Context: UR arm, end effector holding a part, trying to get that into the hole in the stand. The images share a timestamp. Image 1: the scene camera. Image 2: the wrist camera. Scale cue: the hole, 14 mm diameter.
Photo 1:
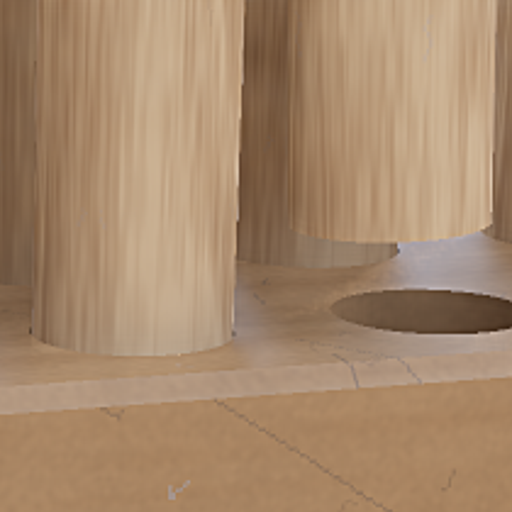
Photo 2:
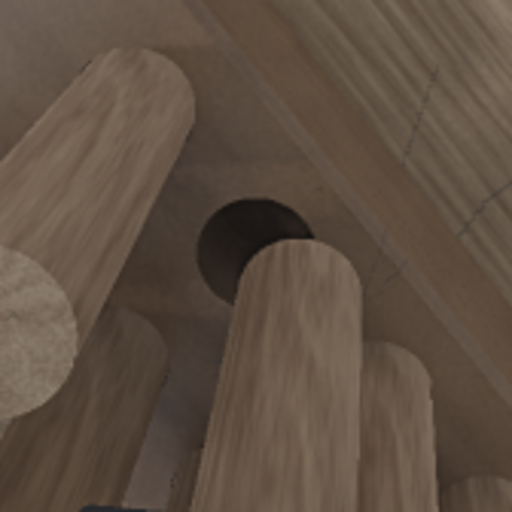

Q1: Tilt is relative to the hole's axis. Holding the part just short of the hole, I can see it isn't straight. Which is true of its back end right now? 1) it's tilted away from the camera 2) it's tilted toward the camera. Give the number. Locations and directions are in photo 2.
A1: 1
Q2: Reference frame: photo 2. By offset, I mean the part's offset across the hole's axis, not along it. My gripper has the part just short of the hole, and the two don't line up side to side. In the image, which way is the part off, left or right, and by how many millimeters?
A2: Right, 6 mm
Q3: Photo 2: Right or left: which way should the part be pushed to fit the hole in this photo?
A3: It should be pushed to the left.
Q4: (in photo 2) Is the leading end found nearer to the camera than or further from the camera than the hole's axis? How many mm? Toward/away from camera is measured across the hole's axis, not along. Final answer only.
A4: 1 mm further
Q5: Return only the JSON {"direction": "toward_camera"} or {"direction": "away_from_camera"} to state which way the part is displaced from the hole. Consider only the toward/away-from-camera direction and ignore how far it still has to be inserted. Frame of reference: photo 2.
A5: {"direction": "away_from_camera"}
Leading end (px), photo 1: x=388, y=221
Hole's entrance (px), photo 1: x=431, y=311
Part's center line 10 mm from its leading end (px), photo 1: x=390, y=75
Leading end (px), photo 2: x=299, y=295
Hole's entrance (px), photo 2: x=256, y=255
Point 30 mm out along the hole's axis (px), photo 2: x=228, y=363
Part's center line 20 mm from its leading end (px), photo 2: x=290, y=379
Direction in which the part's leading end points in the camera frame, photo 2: [0.00, -0.31, 0.95]
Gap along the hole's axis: 7 mm
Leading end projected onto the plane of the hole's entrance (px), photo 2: x=303, y=272
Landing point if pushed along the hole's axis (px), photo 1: x=383, y=325
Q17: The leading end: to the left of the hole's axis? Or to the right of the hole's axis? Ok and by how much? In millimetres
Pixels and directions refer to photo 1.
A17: 3 mm left
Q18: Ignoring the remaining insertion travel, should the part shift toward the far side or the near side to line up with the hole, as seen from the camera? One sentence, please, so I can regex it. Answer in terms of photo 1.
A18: It should shift toward the far side.
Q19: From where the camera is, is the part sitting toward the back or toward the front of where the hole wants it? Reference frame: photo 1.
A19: front
